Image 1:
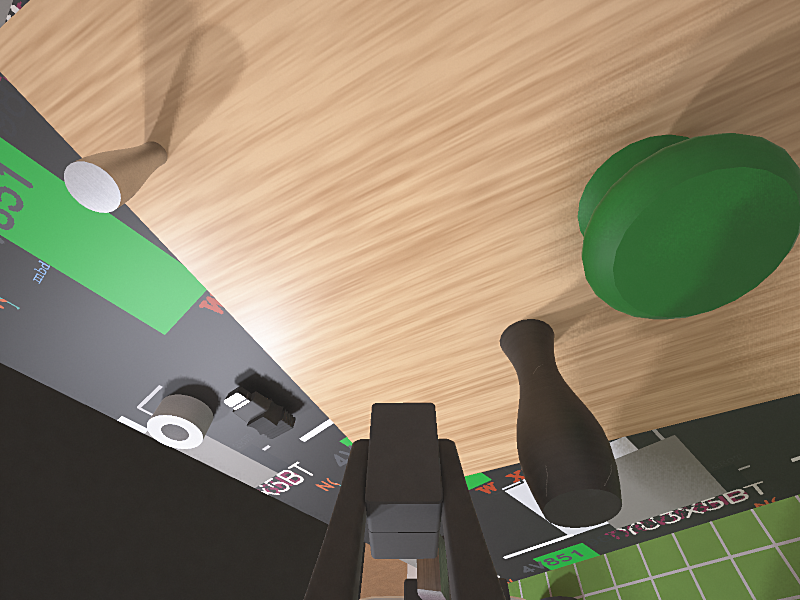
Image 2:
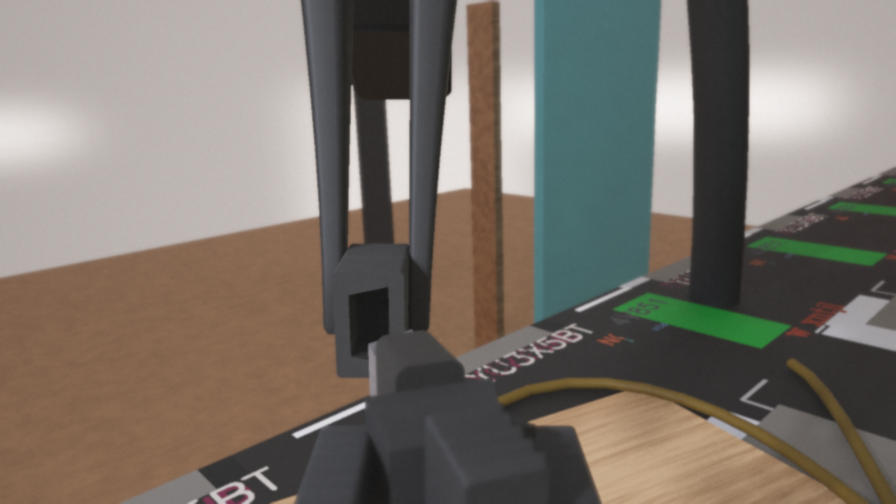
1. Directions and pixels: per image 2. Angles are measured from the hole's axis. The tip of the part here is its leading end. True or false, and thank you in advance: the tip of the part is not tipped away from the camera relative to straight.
False
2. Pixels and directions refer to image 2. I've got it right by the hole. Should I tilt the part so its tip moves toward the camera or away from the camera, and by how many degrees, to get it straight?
Tip toward the camera, 5°
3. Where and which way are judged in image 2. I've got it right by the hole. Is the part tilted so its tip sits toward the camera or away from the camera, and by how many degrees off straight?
Tip away from the camera, 5°
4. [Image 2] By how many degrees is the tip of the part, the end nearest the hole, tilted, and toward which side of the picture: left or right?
18° to the left
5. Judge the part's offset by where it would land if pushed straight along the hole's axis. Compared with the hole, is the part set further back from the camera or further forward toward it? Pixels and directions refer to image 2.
Further forward
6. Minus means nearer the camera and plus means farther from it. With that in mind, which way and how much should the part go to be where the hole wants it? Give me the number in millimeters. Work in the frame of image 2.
+4.0 mm
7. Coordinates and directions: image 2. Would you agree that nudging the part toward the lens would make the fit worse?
Yes
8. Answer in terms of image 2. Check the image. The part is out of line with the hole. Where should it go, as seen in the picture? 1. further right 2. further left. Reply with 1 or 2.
2
